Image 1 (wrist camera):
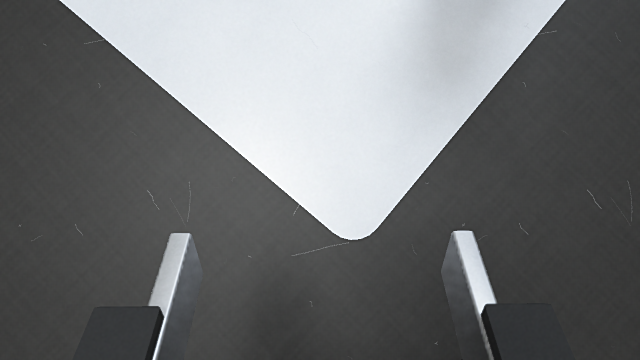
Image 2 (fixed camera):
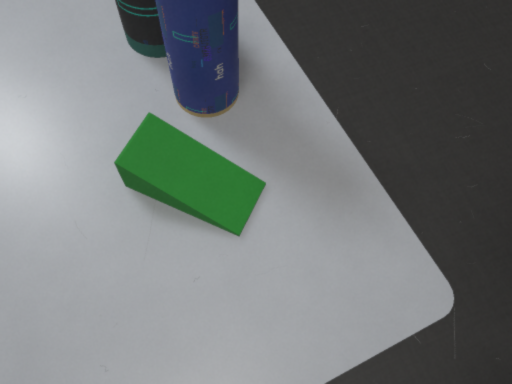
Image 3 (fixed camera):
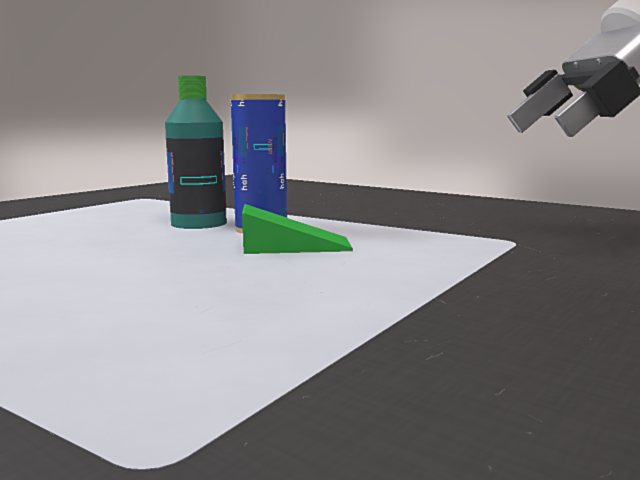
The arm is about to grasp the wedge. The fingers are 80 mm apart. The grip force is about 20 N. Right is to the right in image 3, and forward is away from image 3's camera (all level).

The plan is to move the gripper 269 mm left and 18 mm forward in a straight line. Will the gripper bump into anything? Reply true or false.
true
